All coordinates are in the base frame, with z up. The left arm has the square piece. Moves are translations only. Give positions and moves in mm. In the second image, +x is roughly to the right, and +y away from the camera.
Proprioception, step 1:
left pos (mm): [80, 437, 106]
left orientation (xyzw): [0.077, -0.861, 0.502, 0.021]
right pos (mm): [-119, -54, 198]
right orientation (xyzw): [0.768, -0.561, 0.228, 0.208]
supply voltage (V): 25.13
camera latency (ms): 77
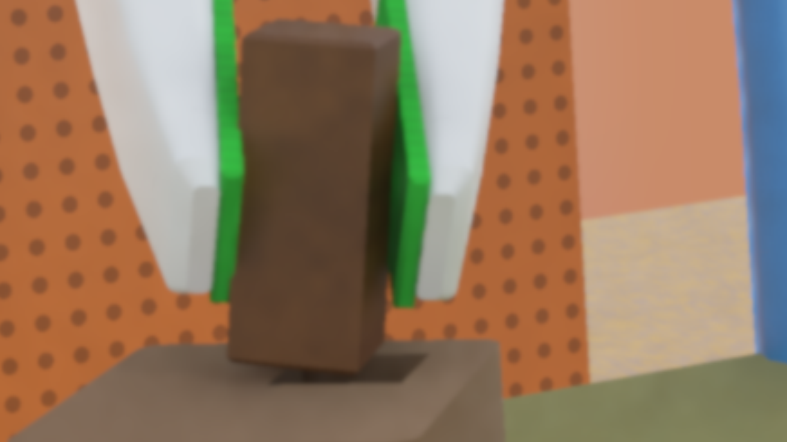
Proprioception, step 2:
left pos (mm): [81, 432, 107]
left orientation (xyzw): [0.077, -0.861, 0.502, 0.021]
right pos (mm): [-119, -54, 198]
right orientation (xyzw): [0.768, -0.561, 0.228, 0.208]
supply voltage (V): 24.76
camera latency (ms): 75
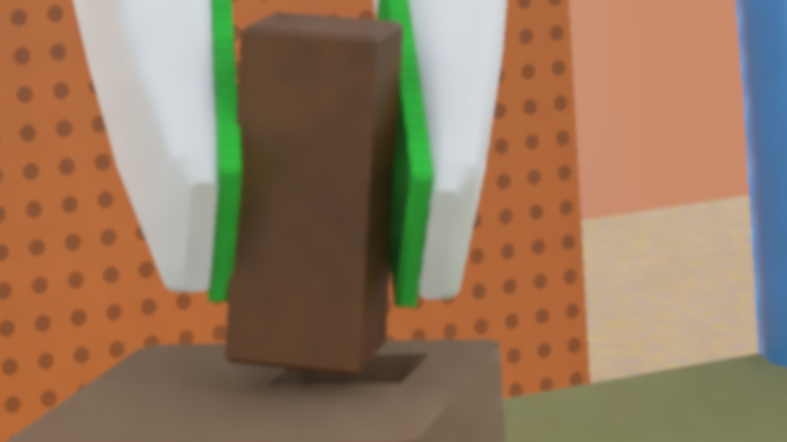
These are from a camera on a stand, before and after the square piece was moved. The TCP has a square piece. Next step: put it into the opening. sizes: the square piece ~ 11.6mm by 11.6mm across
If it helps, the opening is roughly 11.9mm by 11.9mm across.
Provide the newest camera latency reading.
75 ms

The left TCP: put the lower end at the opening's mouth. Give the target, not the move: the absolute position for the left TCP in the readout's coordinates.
[85, 437, 104]
